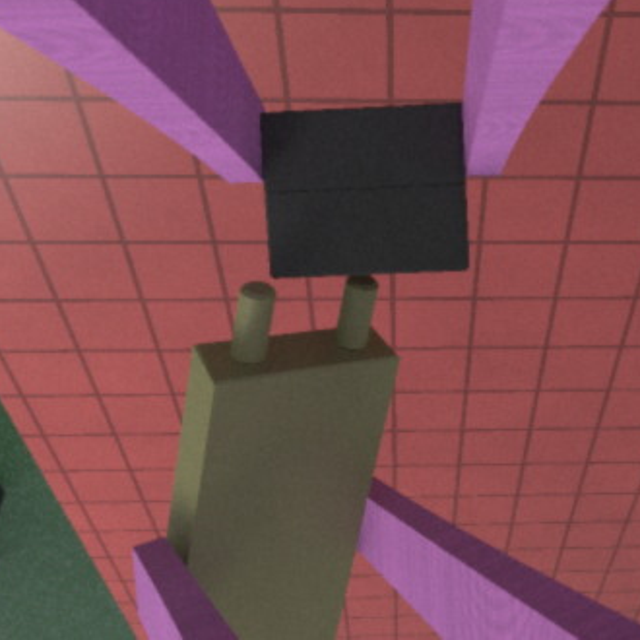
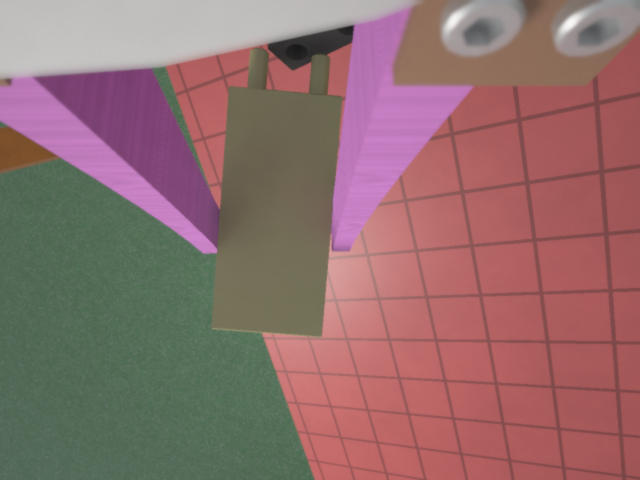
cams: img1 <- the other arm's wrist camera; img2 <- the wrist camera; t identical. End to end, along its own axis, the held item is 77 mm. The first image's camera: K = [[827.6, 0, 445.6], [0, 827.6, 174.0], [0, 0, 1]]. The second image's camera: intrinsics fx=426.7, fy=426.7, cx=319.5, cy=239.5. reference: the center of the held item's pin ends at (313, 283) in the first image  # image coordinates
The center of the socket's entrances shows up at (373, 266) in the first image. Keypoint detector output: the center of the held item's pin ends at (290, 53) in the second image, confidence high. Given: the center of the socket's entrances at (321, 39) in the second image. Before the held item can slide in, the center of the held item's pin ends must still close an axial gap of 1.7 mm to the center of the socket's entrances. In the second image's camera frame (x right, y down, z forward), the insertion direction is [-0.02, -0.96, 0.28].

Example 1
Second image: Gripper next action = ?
Tilt the held item's tail end 5.5° right and 19.3° to the near side, pivoting on its tip. Turn it 35.2° counterclockwise, as seen from its tail end. Shift the held item 0.009 m right and 0.003 m to the near side. Then push it straight in.

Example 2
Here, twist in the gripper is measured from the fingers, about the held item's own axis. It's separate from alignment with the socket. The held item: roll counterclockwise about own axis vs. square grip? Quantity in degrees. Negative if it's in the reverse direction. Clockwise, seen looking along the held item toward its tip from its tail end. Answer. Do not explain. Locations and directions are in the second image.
0.9

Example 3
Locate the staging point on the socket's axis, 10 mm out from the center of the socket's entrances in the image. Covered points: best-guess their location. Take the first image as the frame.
(377, 330)

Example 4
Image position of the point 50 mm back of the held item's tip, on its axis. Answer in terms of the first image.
(264, 544)

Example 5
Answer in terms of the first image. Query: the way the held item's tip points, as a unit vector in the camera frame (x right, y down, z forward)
[0.22, -0.93, -0.31]

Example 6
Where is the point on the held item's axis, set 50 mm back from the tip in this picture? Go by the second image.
(276, 233)

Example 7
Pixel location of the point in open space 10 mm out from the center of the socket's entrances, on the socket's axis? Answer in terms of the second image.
(322, 71)

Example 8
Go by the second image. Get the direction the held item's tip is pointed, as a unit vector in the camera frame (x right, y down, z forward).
[0.08, -1.00, -0.05]

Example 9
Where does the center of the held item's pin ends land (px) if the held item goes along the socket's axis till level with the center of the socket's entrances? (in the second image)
(290, 48)

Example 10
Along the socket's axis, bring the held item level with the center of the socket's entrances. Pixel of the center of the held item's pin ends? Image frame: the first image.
(312, 272)

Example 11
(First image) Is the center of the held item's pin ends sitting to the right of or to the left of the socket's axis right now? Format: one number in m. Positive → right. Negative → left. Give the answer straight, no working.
-0.009
